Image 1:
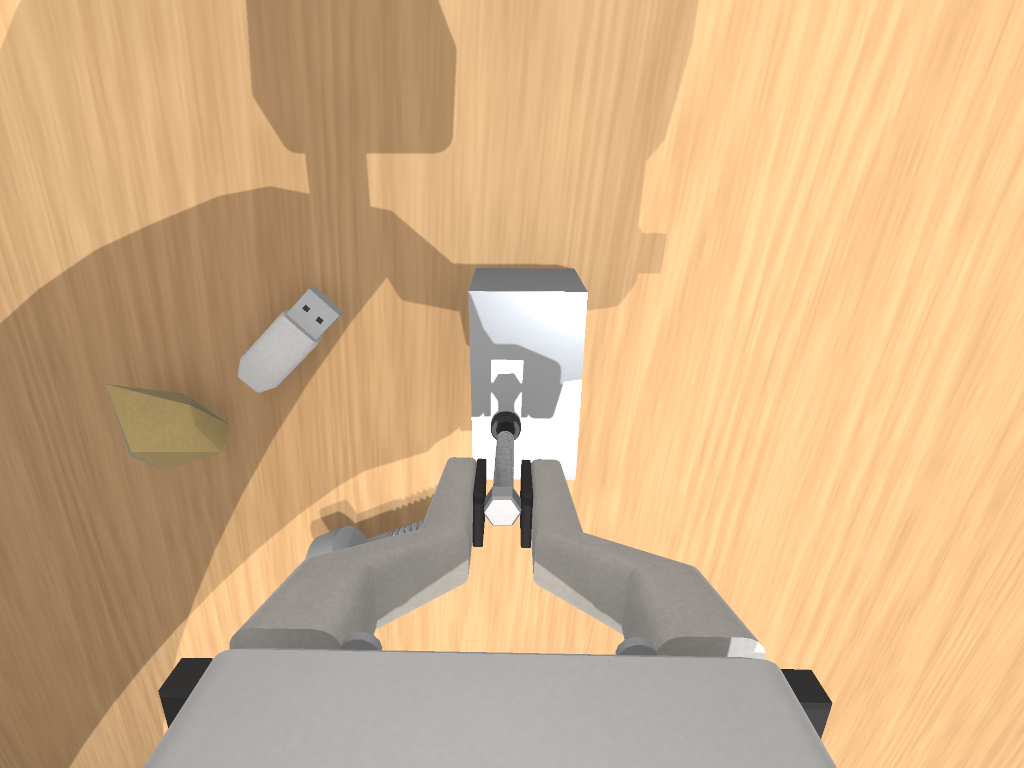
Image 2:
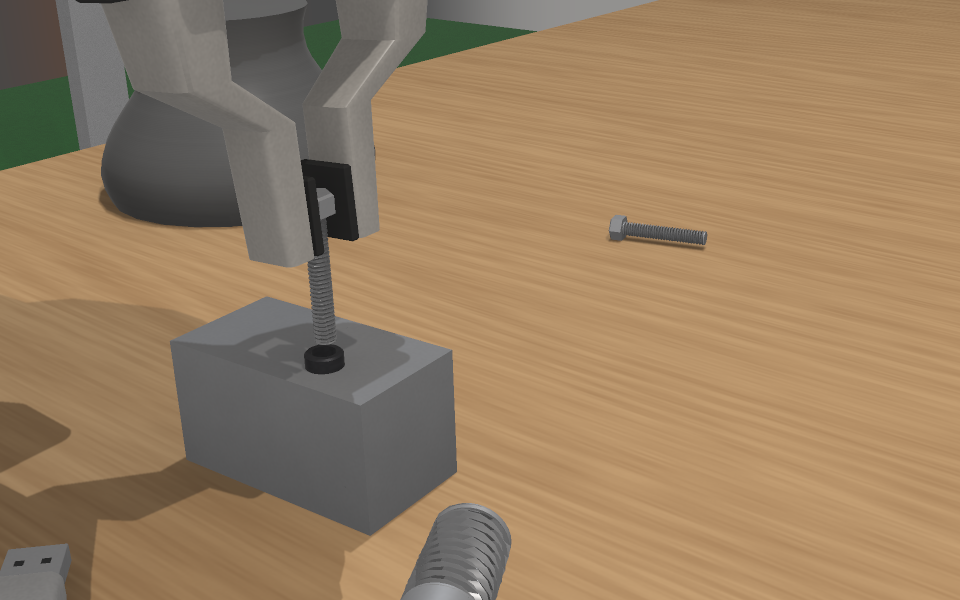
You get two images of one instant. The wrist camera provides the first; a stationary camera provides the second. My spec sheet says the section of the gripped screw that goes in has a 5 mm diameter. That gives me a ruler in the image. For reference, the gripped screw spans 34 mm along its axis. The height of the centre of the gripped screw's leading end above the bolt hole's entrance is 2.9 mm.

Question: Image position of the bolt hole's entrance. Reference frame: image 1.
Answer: [505, 430]
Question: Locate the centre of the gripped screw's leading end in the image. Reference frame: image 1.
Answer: [505, 438]
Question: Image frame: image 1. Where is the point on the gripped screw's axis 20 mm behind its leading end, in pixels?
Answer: [503, 478]
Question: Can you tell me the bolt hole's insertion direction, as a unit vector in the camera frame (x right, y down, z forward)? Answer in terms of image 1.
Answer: [0.00, -0.40, 0.92]
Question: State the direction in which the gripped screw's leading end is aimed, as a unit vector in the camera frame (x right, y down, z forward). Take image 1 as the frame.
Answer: [0.01, -0.40, 0.92]
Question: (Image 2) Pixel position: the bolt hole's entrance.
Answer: [323, 351]
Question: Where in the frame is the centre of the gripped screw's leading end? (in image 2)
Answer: [325, 340]
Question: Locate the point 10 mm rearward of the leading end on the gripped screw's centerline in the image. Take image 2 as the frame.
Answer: [321, 298]
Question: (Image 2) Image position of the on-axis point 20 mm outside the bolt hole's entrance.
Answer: [316, 266]
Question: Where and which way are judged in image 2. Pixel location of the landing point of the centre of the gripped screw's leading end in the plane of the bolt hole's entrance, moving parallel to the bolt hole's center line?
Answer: [326, 352]
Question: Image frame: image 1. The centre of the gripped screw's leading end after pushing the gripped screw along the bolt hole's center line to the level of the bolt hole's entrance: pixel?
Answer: [505, 433]
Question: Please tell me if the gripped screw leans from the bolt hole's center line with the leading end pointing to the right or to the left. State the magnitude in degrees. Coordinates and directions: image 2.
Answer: 0°
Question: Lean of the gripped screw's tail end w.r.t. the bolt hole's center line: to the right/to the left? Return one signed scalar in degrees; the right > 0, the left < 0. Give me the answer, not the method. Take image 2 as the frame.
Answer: 0
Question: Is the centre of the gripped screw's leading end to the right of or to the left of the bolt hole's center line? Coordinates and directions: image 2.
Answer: Right
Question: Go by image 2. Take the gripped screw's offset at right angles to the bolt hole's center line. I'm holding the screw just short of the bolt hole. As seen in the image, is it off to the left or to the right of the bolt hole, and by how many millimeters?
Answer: To the right, 0.7 mm
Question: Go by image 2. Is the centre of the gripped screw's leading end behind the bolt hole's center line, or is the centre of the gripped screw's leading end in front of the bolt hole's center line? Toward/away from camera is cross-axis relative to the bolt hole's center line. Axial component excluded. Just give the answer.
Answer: In front
